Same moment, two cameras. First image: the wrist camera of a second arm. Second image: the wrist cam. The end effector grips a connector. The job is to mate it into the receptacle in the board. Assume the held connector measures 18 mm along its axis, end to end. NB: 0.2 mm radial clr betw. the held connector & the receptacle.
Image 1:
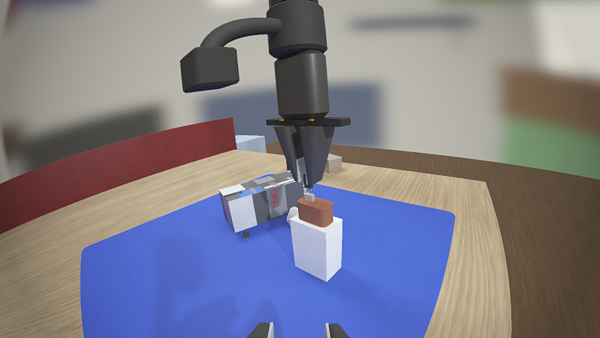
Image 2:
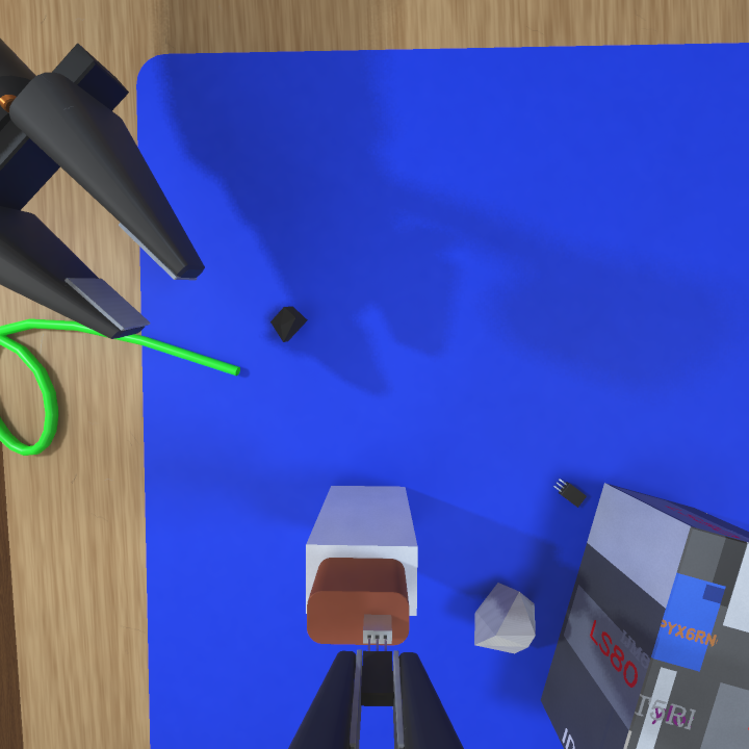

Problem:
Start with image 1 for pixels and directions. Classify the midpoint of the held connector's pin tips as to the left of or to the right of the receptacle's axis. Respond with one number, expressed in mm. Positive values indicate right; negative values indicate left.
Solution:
-0.1
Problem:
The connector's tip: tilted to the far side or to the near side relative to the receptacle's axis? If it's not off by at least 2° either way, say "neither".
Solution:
neither
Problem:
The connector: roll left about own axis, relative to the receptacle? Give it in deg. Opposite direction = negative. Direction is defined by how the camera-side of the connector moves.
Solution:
0
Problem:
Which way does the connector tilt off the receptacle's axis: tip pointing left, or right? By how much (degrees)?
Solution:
0°
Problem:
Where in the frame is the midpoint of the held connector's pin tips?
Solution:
x=309, y=192
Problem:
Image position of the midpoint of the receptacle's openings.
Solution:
x=309, y=194
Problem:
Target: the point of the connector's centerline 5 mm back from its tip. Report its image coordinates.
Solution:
x=308, y=188
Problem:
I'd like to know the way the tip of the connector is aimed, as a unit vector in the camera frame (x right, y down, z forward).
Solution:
[0.09, 0.96, 0.28]
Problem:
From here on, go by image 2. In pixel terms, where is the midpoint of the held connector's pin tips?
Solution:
x=377, y=639
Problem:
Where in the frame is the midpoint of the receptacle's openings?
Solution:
x=377, y=637
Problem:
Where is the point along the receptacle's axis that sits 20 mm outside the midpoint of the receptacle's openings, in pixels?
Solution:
x=376, y=702
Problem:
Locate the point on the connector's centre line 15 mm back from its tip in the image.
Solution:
x=377, y=687
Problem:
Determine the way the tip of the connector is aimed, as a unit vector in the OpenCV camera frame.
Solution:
[0.00, -0.02, 1.00]
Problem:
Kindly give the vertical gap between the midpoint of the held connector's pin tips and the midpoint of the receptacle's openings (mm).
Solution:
1.2 mm
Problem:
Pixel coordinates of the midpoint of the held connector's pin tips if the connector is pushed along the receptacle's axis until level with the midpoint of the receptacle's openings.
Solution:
x=377, y=636
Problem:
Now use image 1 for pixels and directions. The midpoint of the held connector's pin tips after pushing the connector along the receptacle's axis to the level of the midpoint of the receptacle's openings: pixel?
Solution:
x=309, y=194
